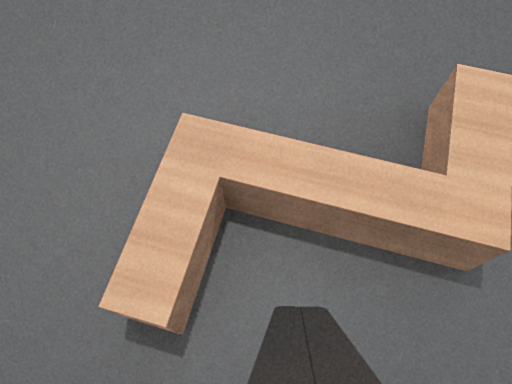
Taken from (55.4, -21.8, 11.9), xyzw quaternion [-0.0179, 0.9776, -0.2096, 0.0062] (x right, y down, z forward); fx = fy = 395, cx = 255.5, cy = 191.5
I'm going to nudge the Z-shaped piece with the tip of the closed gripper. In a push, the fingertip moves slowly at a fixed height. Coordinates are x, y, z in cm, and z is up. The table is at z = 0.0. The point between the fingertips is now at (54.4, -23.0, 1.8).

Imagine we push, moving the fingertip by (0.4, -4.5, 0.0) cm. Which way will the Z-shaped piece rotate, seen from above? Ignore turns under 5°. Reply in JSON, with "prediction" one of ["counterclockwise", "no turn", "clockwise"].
{"prediction": "clockwise"}
